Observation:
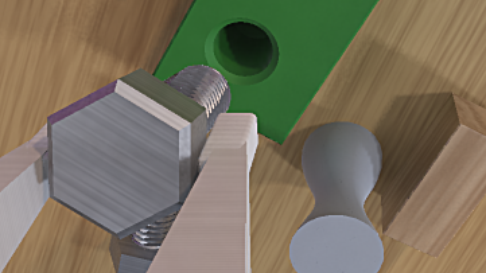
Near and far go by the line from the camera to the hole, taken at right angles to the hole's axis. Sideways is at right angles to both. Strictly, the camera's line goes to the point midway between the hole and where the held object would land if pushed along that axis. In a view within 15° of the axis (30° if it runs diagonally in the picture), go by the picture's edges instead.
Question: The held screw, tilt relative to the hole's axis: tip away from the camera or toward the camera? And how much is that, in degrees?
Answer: away, 14°
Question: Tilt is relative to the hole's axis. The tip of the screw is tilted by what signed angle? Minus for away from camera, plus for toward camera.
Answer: -14°
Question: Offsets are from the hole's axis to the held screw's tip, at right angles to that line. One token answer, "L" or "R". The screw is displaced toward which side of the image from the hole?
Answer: L
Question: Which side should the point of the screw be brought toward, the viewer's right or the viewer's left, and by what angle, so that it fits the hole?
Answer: The viewer's left, 8°
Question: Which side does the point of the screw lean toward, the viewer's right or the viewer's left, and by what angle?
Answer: The viewer's right, 8°
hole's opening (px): (241, 52)
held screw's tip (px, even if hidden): (201, 94)
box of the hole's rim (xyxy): [211, 24, 271, 79]
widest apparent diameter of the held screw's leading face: 57 px
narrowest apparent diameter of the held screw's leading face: 55 px
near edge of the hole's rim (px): (253, 27)
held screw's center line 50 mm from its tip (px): (129, 152)
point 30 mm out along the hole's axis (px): (221, 102)
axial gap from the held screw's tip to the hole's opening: 26.3 mm
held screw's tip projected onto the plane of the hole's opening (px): (221, 51)
